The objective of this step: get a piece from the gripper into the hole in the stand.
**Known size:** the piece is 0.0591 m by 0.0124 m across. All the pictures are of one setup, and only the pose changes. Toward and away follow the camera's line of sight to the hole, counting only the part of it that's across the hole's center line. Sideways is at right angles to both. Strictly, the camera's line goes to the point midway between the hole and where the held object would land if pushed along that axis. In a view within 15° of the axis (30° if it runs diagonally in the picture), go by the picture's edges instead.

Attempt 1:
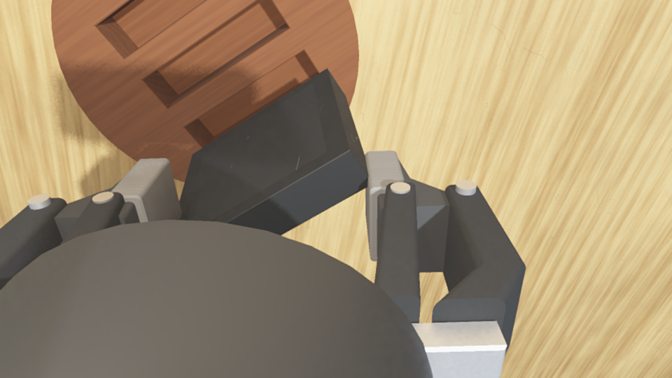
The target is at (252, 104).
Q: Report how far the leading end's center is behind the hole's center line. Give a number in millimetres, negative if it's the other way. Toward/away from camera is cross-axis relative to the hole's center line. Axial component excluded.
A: -6
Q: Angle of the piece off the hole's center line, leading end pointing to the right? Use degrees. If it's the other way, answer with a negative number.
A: -5
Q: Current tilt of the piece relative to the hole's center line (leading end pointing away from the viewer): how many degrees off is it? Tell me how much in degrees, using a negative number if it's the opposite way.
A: -2
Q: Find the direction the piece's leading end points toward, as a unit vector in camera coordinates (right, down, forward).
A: [-0.12, -0.57, 0.81]

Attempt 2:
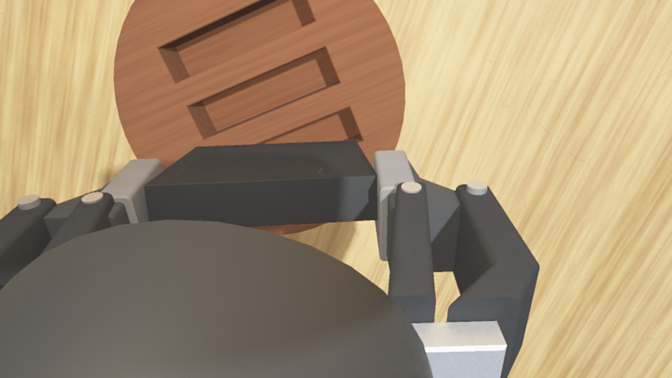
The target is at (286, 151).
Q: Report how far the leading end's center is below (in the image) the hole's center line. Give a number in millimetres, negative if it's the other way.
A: -1
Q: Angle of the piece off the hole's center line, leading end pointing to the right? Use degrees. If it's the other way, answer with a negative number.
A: -8
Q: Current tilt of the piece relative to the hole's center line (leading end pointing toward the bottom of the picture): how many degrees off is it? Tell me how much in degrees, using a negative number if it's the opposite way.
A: 3
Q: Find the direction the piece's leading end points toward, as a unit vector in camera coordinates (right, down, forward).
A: [-0.07, -0.26, 0.96]

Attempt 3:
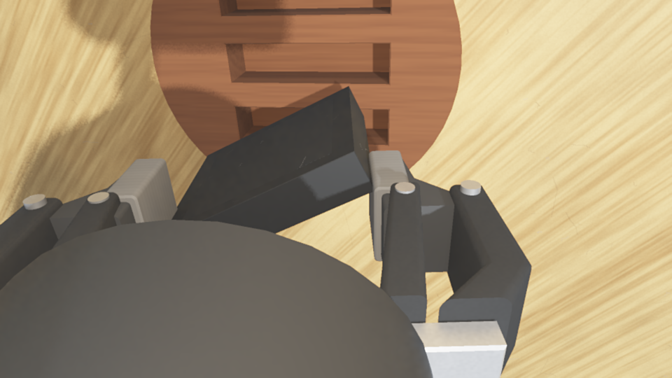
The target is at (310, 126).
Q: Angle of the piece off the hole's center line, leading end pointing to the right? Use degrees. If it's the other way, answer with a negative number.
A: -8
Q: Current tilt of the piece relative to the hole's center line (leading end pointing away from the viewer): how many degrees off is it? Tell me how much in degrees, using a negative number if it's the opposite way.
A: 5
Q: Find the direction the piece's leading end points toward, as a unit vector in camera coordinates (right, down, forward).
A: [0.00, -0.48, 0.88]

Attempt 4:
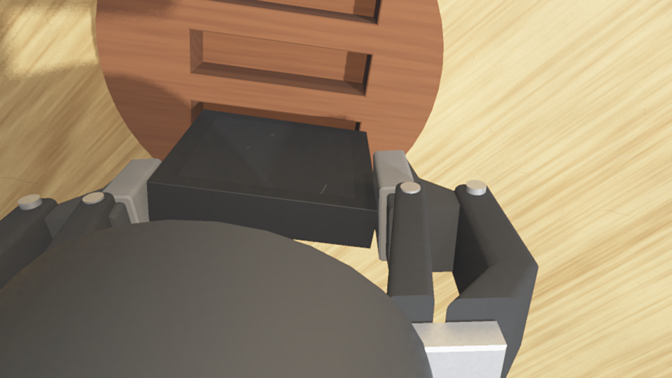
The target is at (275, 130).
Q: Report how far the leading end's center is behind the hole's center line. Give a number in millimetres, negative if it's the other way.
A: 0
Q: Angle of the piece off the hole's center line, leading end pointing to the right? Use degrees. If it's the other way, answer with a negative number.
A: 0
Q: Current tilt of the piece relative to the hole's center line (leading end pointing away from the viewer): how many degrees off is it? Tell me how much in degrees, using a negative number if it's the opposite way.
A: 0
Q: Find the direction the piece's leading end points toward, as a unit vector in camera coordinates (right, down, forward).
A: [0.00, -0.47, 0.88]

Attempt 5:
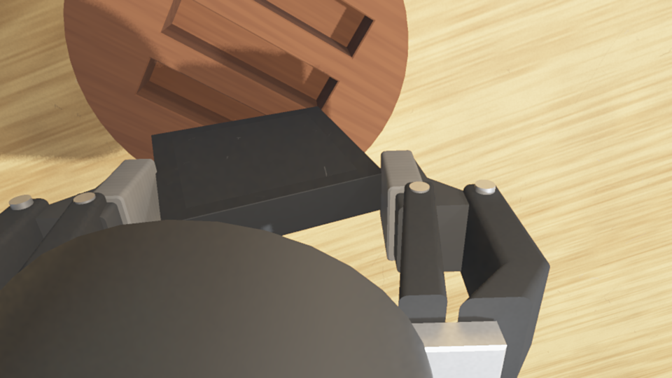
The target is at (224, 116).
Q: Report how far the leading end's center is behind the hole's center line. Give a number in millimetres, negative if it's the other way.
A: 1
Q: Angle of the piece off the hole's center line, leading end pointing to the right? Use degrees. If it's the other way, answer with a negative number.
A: -16
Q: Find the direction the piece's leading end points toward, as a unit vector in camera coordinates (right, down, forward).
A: [-0.38, -0.47, 0.80]

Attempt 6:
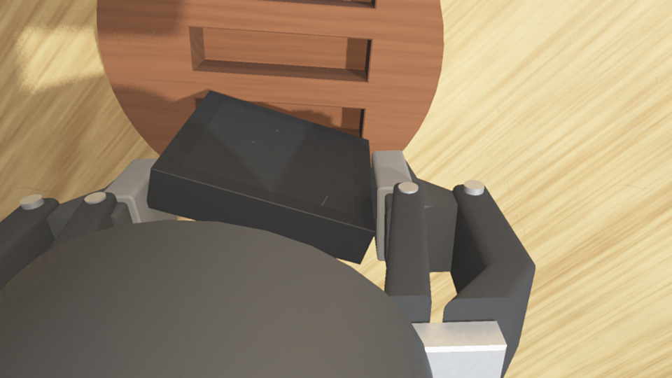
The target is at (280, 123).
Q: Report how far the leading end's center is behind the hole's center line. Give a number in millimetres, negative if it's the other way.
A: 1
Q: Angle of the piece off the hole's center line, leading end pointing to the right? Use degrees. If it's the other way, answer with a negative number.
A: 0
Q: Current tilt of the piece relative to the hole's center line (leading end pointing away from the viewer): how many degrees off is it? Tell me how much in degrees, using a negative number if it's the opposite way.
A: -4
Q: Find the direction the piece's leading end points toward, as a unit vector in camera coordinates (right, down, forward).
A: [0.02, -0.53, 0.85]

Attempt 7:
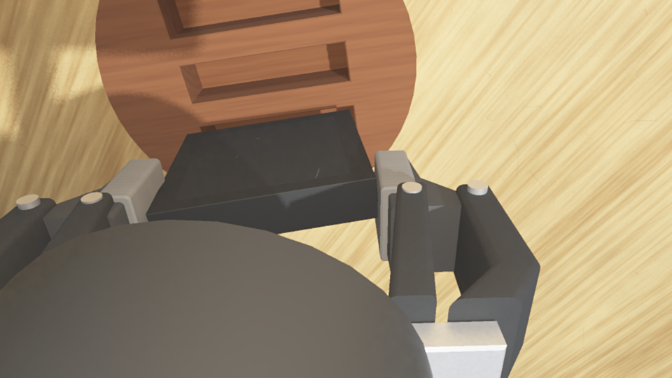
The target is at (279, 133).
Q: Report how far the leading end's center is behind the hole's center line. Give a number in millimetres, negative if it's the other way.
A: -5
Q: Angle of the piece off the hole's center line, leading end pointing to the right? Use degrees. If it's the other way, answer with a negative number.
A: -4
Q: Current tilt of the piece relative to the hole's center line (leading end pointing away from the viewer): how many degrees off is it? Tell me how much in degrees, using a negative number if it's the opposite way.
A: 5
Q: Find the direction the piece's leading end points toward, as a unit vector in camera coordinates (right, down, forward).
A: [-0.11, -0.47, 0.88]

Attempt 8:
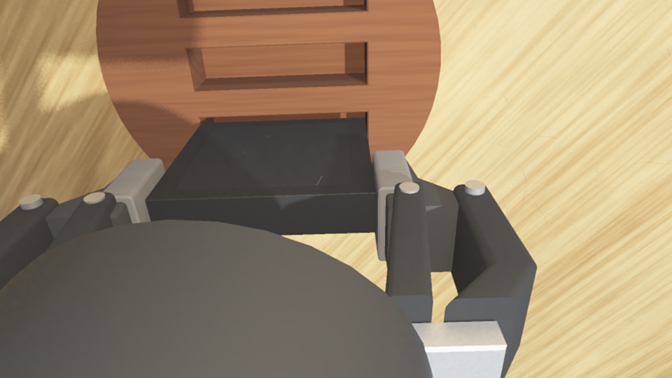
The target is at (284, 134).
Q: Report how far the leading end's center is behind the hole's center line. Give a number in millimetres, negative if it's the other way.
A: 0
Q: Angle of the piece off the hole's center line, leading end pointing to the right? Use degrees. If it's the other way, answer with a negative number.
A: 0
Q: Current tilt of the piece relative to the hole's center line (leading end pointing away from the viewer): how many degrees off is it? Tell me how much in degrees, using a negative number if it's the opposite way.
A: 0
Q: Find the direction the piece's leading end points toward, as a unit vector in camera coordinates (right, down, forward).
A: [0.00, -0.48, 0.88]
